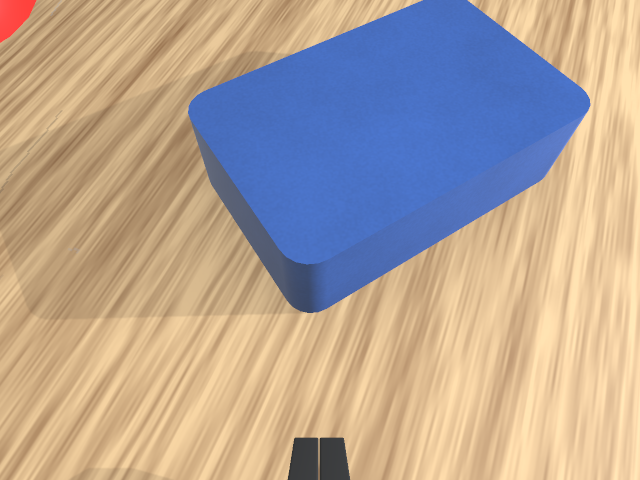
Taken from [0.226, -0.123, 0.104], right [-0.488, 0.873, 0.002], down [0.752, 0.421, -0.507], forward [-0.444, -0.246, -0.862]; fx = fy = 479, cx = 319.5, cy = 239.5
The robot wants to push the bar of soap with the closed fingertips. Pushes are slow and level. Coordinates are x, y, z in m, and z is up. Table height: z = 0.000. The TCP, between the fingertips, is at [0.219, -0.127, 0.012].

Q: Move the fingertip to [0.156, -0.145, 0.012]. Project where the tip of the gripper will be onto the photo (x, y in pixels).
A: [378, 177]

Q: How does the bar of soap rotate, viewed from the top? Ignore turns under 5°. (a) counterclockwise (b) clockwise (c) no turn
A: b
